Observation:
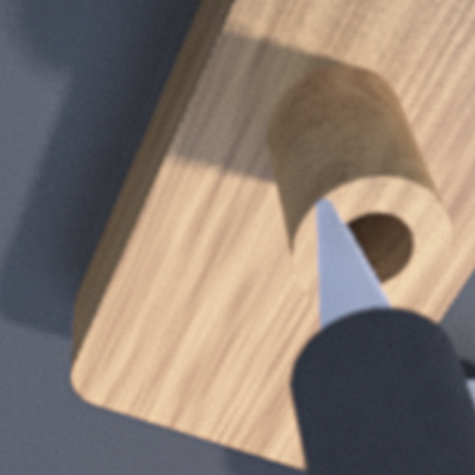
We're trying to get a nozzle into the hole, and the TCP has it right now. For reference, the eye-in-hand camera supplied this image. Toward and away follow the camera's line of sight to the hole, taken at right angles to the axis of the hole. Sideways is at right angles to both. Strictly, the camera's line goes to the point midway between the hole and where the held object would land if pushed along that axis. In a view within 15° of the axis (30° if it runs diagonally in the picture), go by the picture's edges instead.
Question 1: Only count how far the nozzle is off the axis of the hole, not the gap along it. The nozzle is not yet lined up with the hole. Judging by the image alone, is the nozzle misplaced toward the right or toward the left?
Toward the left
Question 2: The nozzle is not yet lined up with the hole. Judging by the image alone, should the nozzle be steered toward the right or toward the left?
Toward the right
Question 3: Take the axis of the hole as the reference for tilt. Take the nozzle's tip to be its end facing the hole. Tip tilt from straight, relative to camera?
2° toward the camera.
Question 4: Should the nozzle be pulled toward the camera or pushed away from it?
pushed
